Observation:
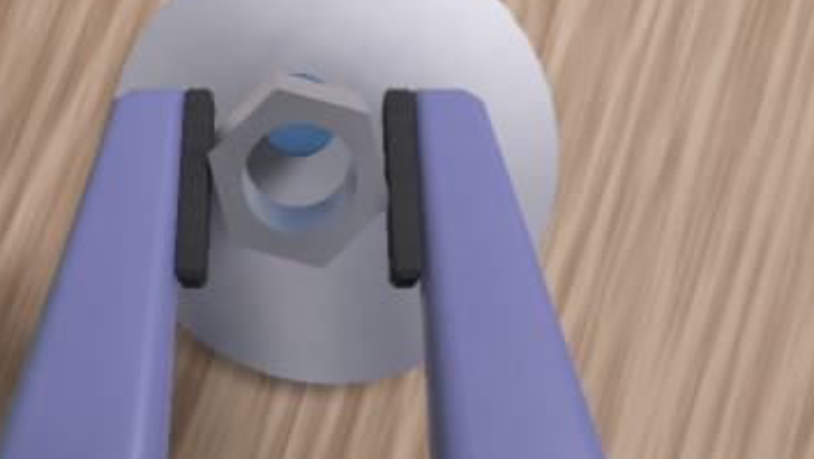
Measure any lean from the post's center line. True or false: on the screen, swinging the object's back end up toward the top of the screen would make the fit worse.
False
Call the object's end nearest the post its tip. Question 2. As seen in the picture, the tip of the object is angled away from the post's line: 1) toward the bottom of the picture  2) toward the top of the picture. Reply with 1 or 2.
2
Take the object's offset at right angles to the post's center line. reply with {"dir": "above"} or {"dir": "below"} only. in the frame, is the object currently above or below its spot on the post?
{"dir": "below"}
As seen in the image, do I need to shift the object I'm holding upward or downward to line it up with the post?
upward
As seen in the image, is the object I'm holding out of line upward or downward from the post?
downward
